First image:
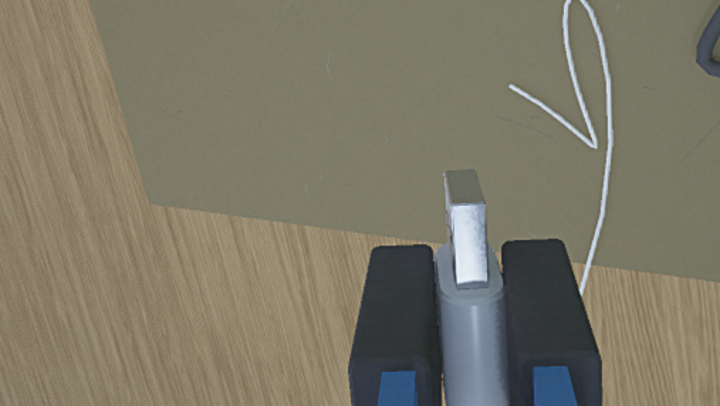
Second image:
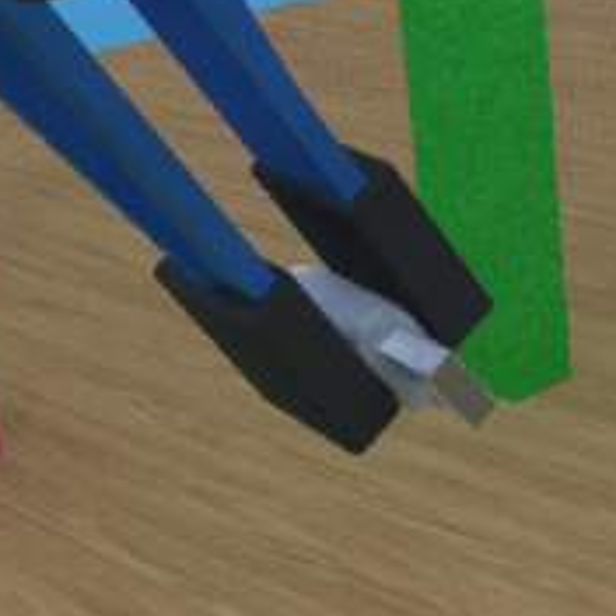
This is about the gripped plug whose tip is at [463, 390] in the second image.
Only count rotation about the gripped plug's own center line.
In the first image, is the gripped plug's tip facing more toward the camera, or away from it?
toward
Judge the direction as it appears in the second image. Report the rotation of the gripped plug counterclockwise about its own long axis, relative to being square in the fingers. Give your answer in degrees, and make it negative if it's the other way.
4
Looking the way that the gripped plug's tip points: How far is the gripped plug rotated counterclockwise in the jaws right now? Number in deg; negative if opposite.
-4
